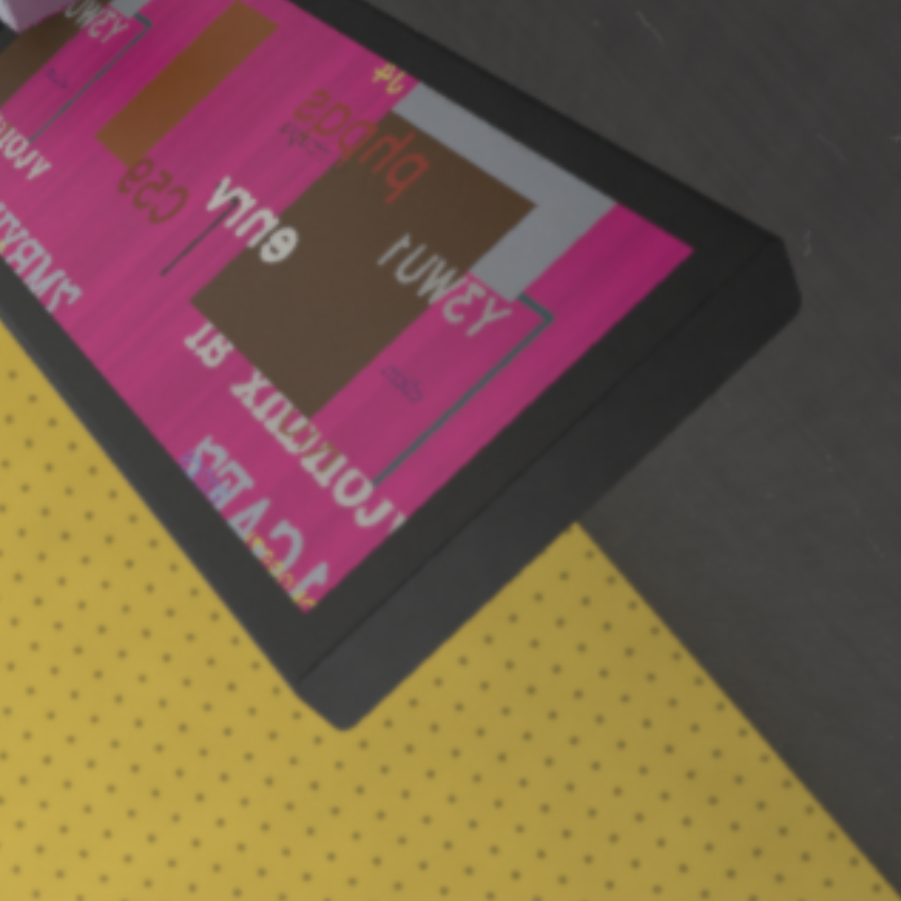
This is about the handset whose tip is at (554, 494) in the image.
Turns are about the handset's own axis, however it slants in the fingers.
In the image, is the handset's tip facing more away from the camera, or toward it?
toward
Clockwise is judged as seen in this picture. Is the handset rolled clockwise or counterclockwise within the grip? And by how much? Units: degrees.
counterclockwise, 16°
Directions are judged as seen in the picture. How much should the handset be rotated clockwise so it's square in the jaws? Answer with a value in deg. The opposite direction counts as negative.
+16
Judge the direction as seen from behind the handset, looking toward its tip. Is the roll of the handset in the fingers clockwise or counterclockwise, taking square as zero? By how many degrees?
clockwise, 16°
